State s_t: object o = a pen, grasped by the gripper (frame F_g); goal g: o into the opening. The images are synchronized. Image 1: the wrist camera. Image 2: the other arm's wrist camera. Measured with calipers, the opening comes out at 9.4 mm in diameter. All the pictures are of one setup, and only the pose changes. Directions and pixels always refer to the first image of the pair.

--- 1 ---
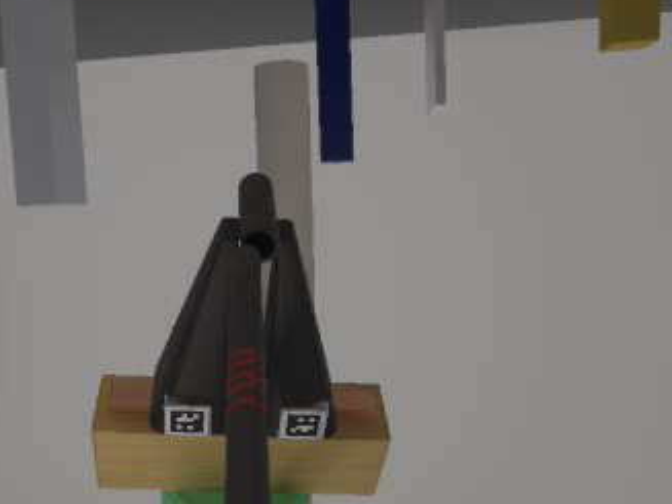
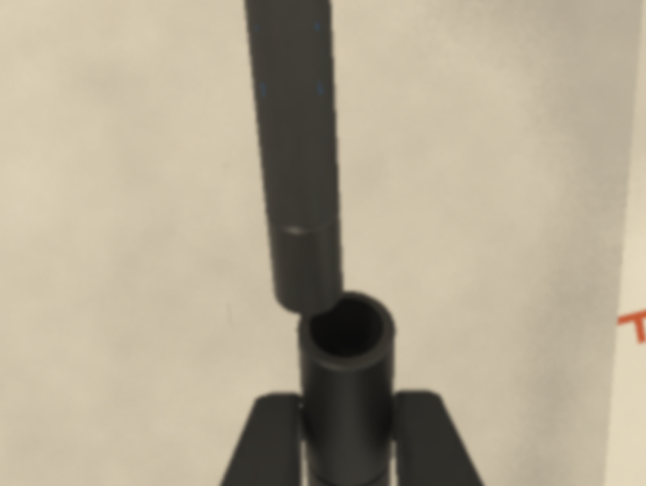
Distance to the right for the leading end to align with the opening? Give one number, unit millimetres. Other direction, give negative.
4.4
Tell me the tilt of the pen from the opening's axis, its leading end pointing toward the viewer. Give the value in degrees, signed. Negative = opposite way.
-1
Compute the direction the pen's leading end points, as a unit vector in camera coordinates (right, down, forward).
[0.00, -0.52, 0.86]
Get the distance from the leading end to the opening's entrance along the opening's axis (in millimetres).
6.0

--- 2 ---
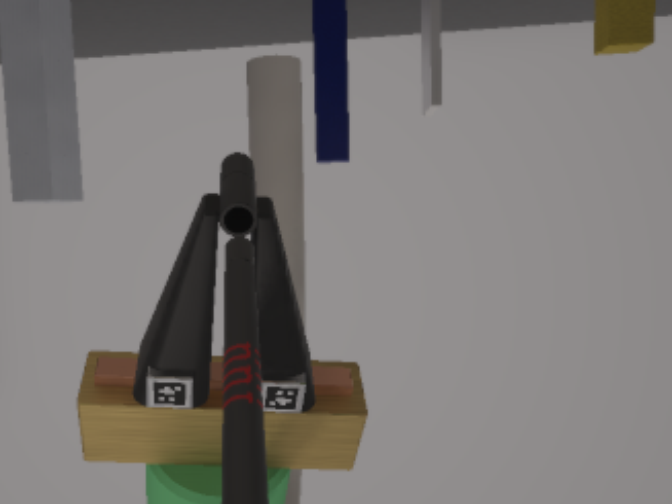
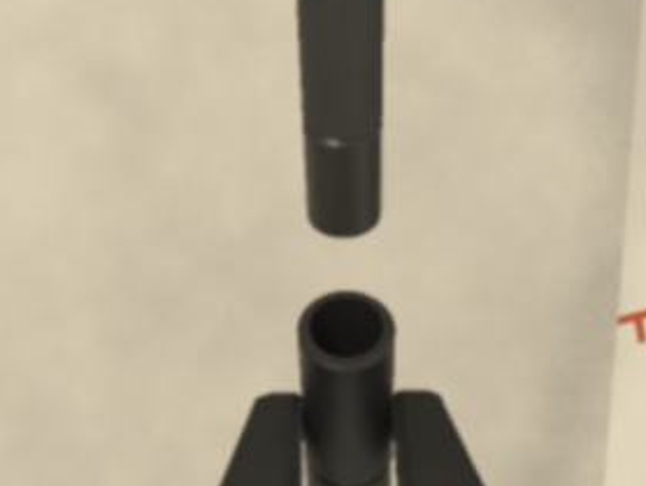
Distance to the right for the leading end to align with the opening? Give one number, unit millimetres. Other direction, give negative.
0.0
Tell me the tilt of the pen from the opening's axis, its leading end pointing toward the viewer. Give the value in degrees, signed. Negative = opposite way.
0
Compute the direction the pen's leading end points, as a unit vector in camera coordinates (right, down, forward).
[-0.02, -0.54, 0.84]
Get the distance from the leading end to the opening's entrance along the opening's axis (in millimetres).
18.0

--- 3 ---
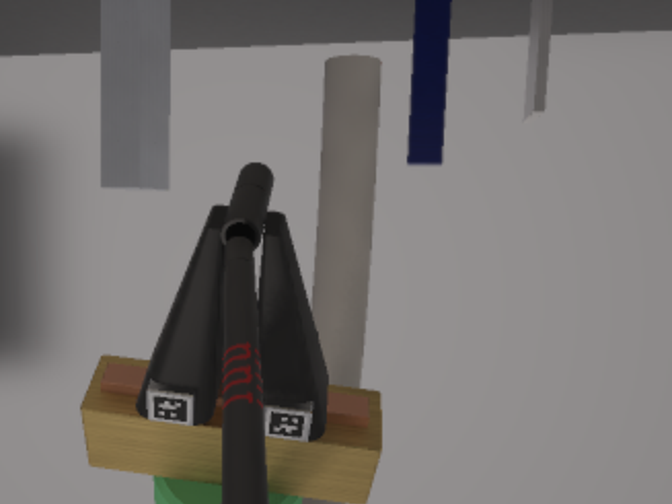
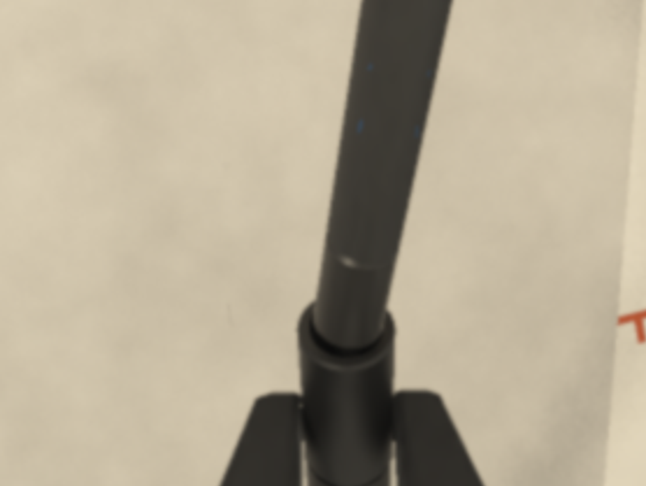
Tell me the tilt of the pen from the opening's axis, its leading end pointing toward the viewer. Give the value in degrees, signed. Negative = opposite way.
-2
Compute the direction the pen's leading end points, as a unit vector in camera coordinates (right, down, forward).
[-0.02, -0.54, 0.84]
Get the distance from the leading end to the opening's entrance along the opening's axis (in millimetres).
2.8

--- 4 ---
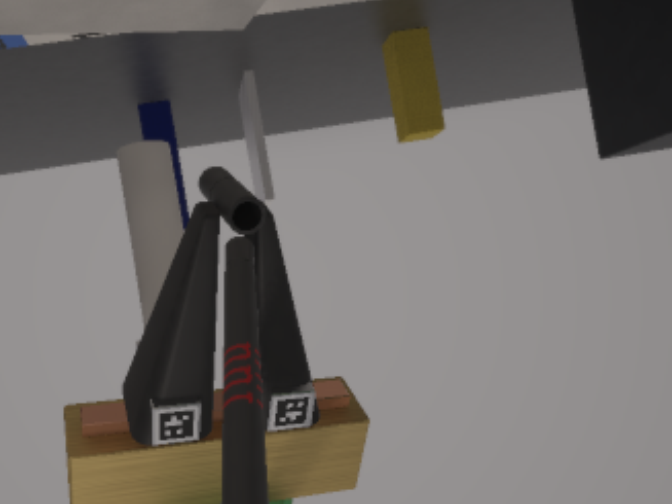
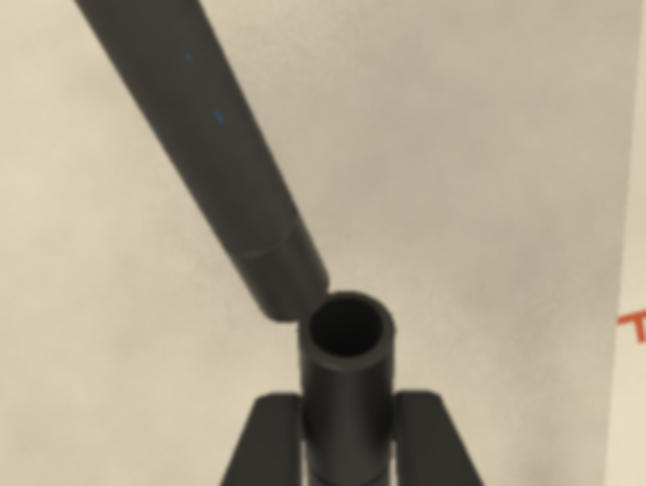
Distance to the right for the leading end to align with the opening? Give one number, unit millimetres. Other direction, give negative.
5.9
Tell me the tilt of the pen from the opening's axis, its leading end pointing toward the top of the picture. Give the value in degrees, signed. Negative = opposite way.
9
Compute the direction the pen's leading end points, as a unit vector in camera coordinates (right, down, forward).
[-0.02, -0.54, 0.84]
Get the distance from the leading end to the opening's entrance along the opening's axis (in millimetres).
12.4
